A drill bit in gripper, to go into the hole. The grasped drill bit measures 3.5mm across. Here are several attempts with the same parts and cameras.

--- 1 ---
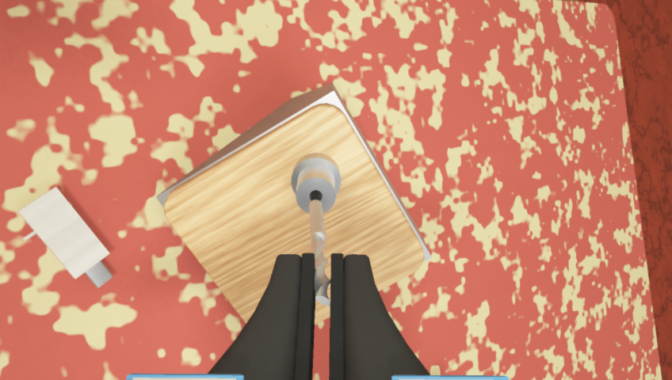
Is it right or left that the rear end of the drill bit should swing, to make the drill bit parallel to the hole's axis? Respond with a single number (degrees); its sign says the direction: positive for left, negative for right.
+2
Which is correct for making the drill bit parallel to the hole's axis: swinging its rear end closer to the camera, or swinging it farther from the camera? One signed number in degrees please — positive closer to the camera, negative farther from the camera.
0
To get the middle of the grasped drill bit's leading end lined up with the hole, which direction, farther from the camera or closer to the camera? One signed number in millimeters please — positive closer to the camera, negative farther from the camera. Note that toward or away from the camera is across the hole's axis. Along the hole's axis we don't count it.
-1.6
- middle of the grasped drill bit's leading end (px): [315, 205]
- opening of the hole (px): [315, 196]

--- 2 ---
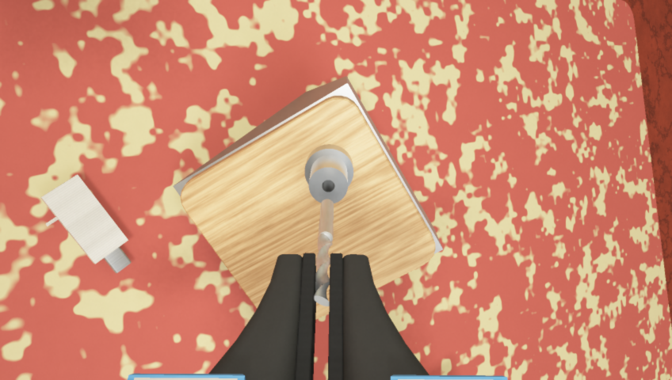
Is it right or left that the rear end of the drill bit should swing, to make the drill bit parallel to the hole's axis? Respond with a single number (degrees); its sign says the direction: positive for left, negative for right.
0
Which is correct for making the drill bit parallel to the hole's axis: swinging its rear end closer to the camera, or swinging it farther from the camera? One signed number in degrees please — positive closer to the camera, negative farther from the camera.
0
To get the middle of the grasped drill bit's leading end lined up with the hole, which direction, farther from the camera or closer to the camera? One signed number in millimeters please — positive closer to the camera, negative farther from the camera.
0.0
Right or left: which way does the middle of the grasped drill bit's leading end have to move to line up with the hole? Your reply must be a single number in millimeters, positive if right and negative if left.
0.0
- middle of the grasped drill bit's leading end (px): [327, 204]
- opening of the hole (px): [328, 186]
